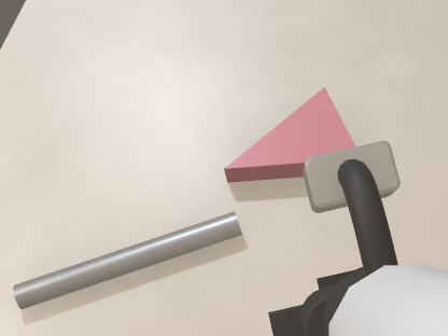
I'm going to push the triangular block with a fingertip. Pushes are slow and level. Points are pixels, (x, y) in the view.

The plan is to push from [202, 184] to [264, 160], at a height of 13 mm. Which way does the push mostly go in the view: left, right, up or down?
right

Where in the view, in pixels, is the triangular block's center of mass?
[304, 144]

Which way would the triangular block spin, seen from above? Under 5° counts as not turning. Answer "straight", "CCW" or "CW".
straight
